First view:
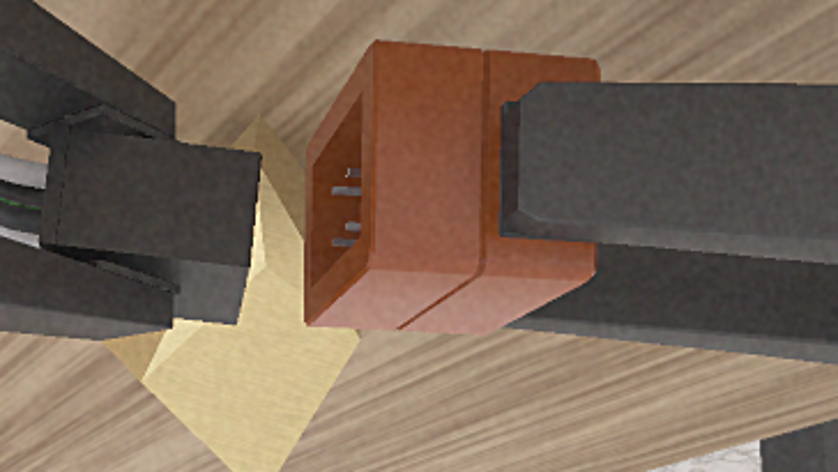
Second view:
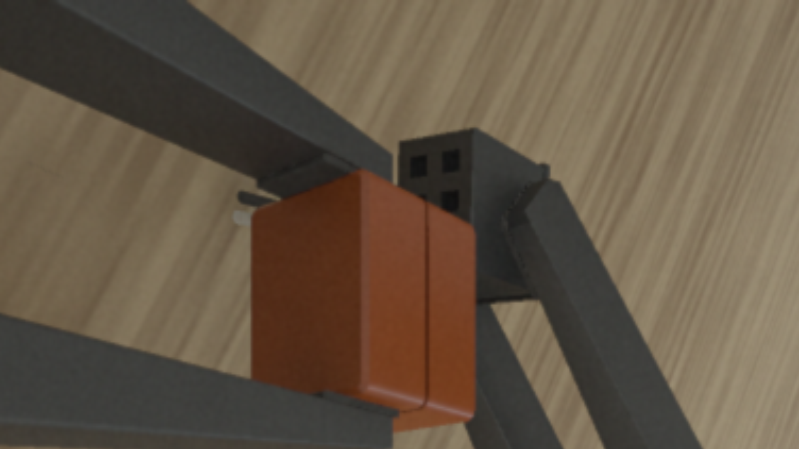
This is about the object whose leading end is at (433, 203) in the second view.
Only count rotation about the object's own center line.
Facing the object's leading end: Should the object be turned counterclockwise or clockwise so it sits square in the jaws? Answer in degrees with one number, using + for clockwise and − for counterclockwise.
-6
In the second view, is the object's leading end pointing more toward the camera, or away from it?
Toward
